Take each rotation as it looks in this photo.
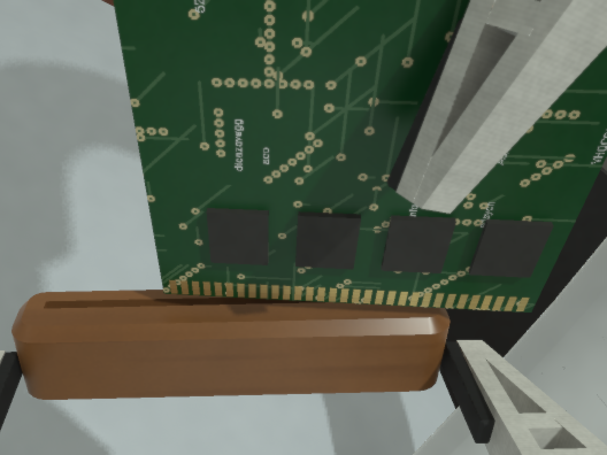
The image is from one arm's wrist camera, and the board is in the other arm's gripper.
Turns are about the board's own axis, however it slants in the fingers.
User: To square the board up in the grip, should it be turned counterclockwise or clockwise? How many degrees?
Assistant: Counterclockwise, 32°

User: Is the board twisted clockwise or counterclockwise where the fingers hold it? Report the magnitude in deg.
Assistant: Clockwise, 32°

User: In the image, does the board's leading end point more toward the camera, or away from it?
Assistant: Away
